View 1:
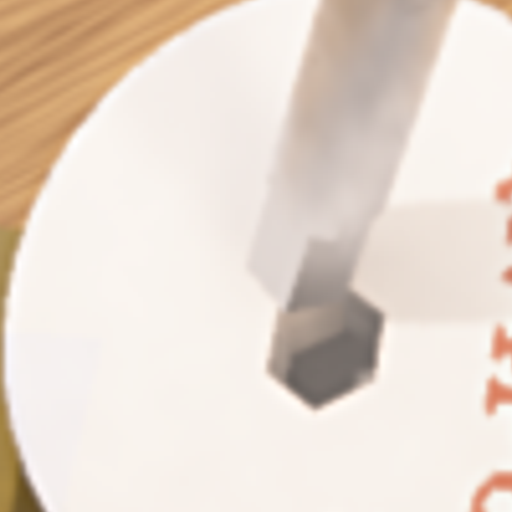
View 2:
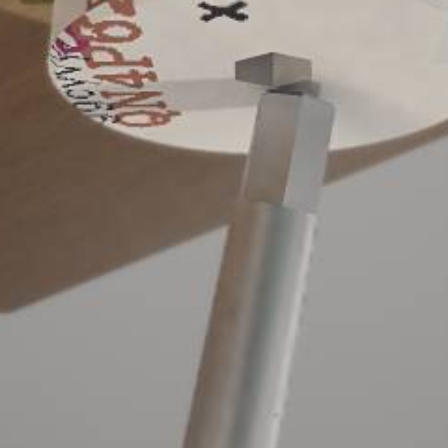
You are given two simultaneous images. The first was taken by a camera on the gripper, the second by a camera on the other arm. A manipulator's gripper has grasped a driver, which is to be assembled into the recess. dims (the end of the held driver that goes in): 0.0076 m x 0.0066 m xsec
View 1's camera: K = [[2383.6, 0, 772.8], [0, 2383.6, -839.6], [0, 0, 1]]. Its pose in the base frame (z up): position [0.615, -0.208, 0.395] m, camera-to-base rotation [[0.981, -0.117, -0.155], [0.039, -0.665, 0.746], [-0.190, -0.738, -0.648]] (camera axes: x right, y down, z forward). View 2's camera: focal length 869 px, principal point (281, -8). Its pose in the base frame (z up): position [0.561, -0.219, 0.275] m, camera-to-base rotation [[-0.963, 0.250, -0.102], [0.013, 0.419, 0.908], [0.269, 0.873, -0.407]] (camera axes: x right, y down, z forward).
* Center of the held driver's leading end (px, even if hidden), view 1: (303, 259)
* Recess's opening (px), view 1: (326, 343)
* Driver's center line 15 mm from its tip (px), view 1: (344, 135)
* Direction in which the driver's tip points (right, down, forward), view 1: [-0.28, 0.76, 0.58]
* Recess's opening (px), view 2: (273, 70)
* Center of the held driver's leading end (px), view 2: (297, 99)
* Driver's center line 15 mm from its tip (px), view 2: (265, 268)
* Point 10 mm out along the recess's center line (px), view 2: (275, 183)
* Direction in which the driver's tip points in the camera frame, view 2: [0.19, -0.92, 0.33]
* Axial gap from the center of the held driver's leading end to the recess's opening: 1.0 mm
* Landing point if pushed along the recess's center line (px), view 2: (297, 89)
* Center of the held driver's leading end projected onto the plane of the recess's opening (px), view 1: (305, 265)

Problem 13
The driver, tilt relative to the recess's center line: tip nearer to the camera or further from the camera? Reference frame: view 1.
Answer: Nearer

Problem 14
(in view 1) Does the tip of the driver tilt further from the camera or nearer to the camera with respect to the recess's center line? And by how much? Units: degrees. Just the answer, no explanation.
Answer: 3° nearer

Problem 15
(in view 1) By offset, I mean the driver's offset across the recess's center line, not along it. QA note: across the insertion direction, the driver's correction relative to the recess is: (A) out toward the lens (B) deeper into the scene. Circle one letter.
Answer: A

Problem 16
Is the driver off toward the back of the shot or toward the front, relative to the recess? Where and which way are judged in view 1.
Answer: Toward the back

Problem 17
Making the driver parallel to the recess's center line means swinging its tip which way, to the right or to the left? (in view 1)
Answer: Right

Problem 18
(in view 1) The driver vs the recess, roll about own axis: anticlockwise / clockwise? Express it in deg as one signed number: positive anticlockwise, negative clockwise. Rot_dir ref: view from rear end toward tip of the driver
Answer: -9

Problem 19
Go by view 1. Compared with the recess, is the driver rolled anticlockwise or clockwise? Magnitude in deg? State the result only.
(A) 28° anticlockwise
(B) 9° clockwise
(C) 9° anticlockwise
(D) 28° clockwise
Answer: B

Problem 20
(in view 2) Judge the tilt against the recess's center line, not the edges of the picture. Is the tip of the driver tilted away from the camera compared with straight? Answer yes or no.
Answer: no

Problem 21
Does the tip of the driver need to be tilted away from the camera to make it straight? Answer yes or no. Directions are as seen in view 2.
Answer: yes

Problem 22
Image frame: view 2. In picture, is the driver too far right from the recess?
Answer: Yes

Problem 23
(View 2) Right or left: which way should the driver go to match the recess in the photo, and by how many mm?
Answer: Left, 2.1 mm
